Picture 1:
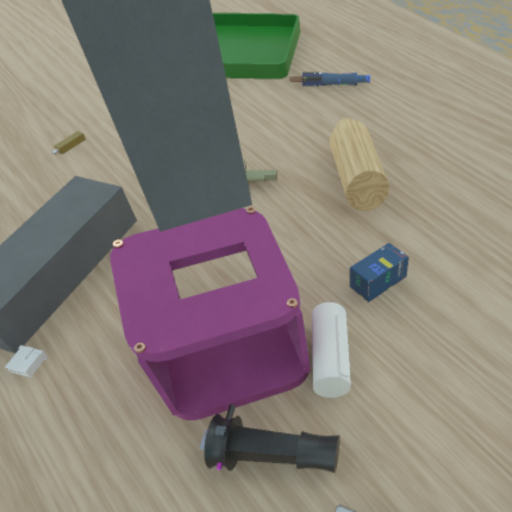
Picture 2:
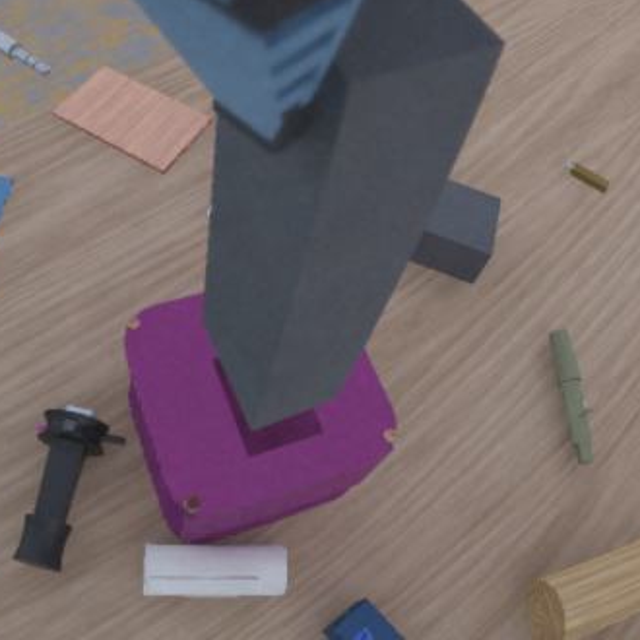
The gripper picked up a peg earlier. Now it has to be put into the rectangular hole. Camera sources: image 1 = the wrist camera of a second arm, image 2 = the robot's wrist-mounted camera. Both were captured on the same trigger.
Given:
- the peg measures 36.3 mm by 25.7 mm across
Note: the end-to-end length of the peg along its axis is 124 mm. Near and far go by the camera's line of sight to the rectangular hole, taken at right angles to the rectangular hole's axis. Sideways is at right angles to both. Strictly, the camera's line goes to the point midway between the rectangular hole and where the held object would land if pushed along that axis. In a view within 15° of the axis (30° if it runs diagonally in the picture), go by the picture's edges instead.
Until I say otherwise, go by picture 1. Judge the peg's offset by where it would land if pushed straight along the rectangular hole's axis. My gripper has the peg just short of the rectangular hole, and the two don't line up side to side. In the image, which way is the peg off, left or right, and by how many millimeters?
Right, 3.4 mm
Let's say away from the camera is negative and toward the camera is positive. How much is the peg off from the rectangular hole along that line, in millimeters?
+7.1 mm
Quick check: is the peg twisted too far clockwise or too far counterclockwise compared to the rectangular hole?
counterclockwise
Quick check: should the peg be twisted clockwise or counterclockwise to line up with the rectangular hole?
clockwise
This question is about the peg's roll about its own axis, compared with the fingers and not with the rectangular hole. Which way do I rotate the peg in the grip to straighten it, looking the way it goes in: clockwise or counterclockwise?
counterclockwise
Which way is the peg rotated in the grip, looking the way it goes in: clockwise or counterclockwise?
clockwise
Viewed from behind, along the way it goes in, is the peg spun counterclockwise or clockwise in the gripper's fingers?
clockwise
